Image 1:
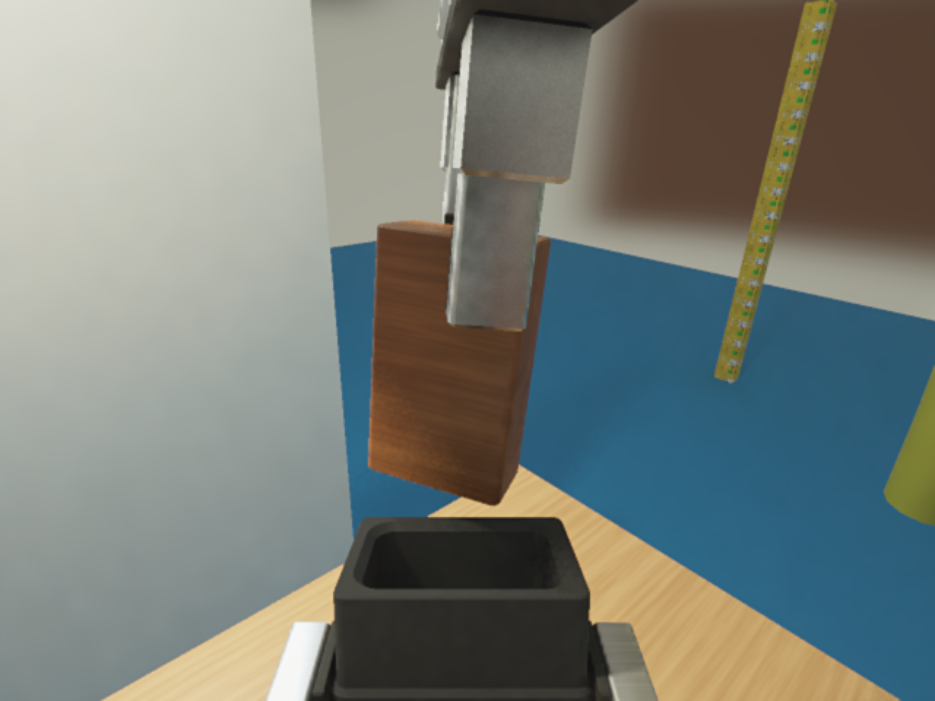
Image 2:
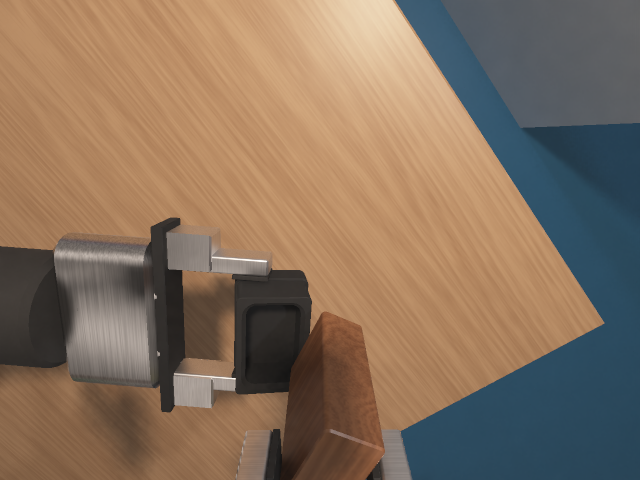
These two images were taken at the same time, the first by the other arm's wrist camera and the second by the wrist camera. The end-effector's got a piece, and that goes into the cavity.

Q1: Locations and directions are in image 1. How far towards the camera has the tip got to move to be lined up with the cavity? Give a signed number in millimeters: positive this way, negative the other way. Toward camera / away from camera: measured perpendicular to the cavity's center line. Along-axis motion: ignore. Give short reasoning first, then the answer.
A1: Image 1: tip at (443, 470), cavity at (461, 551)
Image 2: tip at (325, 348), cavity at (272, 347)
Let g be the gap along the axis, d the offset away from image 1's camera, and s the offset to the right in image 1
s ≈ -4.6 mm
In image 1 it looks 21.4 mm out along the axis: 0.87 g + 0.49 d + 0.01 s = 21.4
In image 2 it looks 24.9 mm across the axis (right is positive): 0.99 d - 0.1 s = 24.9
Solving: g = 10.7 mm, d = 24.7 mm
Answer: +24.7
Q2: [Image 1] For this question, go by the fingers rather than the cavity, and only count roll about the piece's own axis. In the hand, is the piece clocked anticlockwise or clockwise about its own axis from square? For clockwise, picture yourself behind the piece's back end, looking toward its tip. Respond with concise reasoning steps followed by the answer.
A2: Across its tip, its midline runs from (385, 453) to (506, 488)
Square in the fingers, that would run from (377, 467) to (508, 472)
So it's rolled about 26° clockwise
Answer: clockwise
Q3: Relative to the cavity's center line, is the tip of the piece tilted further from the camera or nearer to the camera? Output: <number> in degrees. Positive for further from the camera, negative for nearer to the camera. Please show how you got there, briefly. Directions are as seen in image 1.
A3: If it were straight, the piece would be seen about 69° from end-on
It's seen about 59° from end-on
Its back end leans 69 - 59 = 10° nearer to the camera, so its tip points further from the camera
Answer: +10
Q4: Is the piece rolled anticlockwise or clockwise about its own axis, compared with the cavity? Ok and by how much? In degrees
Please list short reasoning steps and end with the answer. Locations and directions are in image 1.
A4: Across its tip, its midline runs from (385, 453) to (506, 488)
Matched to the cavity, that would run from (377, 464) to (509, 475)
So it's rolled about 21° clockwise
Answer: 21° clockwise
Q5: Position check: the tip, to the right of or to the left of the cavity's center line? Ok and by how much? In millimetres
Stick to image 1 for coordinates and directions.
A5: 4.6 mm left
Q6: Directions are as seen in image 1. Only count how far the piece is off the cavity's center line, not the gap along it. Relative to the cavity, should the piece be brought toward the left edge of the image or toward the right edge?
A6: It should be brought toward the right edge.
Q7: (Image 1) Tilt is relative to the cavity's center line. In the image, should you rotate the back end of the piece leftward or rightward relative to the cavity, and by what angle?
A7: Leftward, 5°
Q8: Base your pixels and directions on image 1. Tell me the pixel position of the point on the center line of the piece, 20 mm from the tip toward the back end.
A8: (449, 405)
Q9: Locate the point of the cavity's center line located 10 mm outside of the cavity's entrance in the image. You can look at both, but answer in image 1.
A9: (461, 511)
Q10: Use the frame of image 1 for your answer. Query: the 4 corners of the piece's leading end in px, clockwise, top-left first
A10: (368, 468), (401, 439), (516, 471), (495, 507)
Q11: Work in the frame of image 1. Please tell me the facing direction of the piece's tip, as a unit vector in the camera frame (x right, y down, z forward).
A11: [-0.09, 0.94, 0.33]
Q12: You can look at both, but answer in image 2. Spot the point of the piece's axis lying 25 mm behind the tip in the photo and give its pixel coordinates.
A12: (326, 386)
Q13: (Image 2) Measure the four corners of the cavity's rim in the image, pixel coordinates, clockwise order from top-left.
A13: (246, 307), (302, 306), (297, 384), (244, 386)
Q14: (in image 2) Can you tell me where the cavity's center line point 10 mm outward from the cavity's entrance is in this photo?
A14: (274, 359)
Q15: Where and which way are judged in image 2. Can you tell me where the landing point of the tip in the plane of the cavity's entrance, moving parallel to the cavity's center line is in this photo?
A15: (321, 337)
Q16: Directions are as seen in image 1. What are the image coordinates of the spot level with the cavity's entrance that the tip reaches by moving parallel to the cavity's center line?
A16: (444, 506)
